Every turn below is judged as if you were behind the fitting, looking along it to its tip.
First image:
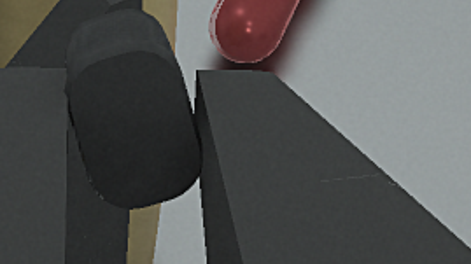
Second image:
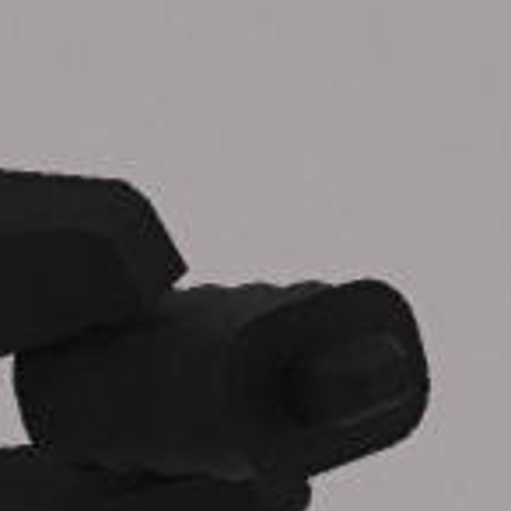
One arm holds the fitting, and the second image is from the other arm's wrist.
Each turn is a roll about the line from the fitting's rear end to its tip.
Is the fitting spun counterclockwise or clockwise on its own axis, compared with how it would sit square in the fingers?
counterclockwise
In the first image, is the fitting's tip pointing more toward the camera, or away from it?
away
